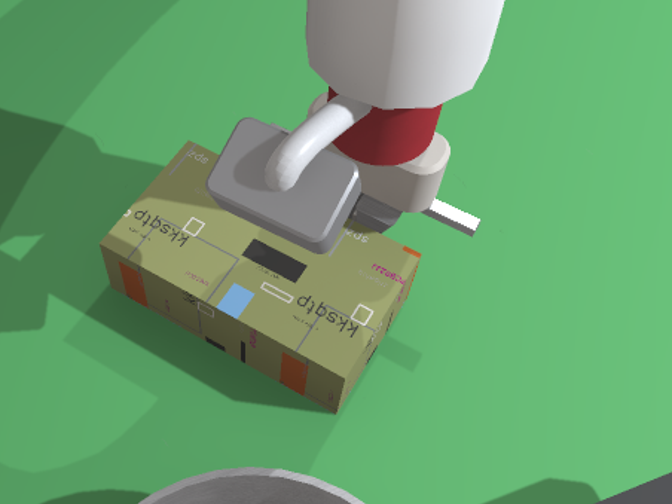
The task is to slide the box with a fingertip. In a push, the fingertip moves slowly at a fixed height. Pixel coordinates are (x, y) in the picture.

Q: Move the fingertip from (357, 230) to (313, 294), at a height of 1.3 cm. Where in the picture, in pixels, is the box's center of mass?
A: (259, 271)

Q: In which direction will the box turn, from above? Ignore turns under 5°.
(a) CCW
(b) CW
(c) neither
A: b
